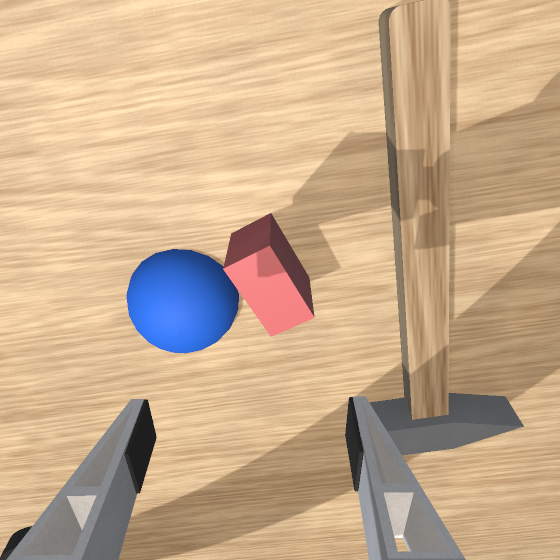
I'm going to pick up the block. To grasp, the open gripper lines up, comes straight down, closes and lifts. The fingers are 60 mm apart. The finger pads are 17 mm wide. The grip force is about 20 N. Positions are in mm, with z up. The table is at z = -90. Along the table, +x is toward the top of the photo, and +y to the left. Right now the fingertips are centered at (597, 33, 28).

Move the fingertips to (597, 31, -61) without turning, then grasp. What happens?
It's held firmly, and lifts cleanly.

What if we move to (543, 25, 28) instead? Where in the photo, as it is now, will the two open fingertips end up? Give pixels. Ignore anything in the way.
(198, 519) and (358, 517)

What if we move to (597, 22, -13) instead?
(207, 336) and (360, 335)

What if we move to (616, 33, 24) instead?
(145, 366) and (350, 364)

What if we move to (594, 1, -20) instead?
(262, 332) and (408, 330)

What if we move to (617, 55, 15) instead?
(83, 342) and (277, 340)

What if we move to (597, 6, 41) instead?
(237, 454) and (449, 452)

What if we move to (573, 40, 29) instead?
(141, 471) and (320, 469)

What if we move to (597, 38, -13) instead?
(166, 336) and (320, 334)
